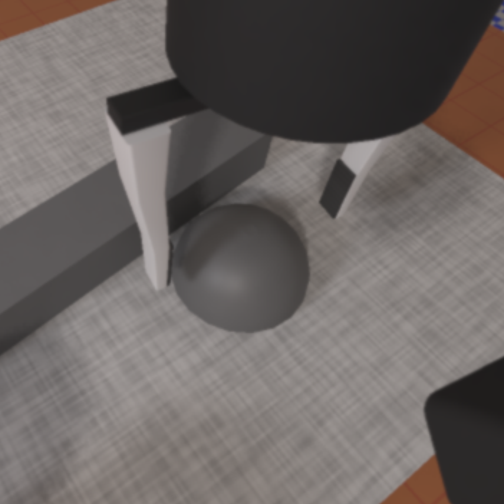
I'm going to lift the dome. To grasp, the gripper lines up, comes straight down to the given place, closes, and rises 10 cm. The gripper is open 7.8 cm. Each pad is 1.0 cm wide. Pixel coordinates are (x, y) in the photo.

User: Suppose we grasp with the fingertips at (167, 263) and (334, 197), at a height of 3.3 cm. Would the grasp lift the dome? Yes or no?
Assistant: No
